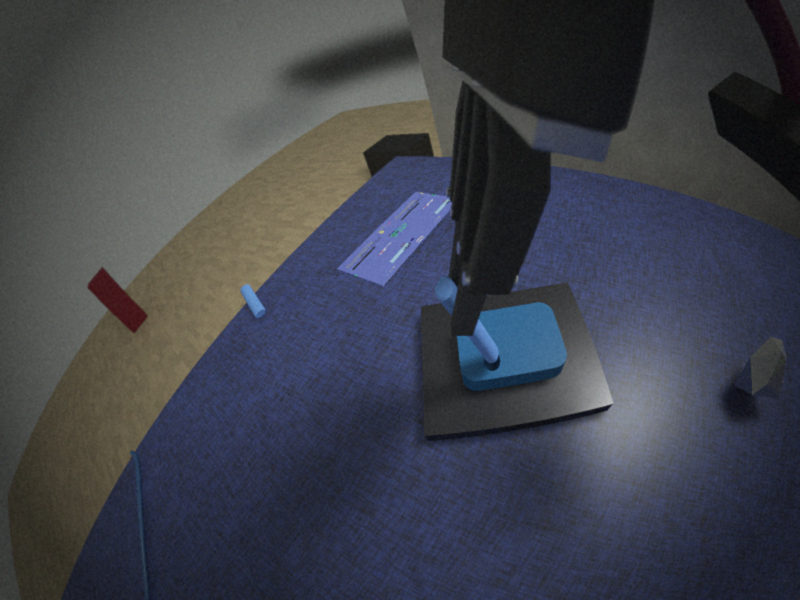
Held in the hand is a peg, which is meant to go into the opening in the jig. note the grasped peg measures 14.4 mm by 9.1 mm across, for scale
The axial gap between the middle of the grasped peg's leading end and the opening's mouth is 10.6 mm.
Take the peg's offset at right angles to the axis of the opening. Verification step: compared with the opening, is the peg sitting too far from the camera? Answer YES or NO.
NO

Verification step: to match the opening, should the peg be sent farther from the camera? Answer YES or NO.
YES

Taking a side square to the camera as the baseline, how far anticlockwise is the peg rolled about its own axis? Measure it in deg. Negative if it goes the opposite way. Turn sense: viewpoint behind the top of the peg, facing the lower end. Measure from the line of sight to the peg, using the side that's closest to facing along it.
-22

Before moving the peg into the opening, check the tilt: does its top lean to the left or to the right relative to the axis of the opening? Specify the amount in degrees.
left, 18°

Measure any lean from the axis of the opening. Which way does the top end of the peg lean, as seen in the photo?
Left
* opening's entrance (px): (491, 359)
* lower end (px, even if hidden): (491, 353)
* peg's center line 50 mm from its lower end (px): (457, 306)
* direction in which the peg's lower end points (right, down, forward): [0.54, 0.57, 0.62]
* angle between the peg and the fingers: 33°
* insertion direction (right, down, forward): [0.26, 0.64, 0.72]
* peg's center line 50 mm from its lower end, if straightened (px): (488, 299)
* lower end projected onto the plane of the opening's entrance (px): (491, 361)
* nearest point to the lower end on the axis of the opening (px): (491, 351)
